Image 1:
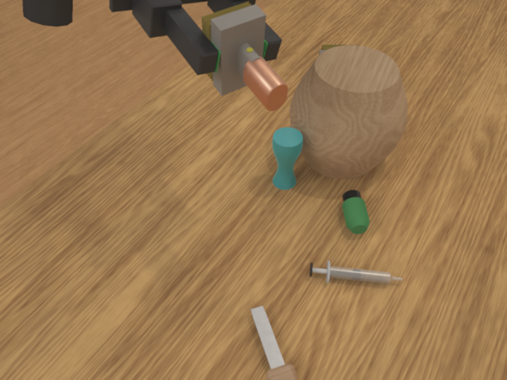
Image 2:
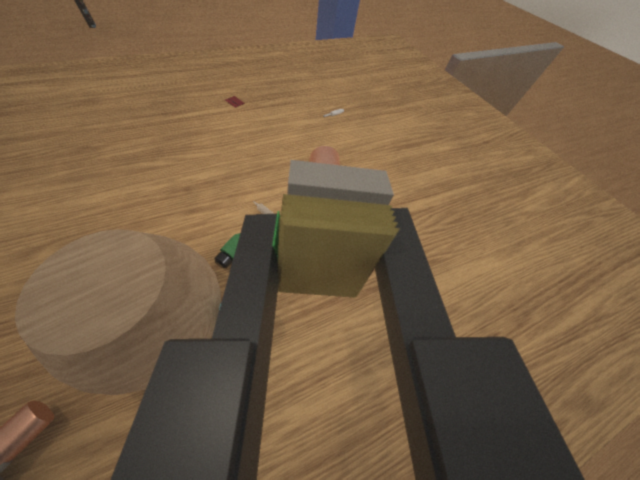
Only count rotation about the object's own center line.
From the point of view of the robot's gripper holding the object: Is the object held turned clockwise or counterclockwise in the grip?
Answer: Clockwise
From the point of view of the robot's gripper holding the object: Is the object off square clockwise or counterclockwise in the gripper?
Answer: Clockwise
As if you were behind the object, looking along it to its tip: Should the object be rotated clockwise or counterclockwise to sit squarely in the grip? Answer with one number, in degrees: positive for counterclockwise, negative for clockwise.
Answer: 11
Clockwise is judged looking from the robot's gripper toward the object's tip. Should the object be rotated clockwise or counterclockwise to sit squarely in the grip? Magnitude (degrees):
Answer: 11° counterclockwise
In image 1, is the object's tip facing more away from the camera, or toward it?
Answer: Toward
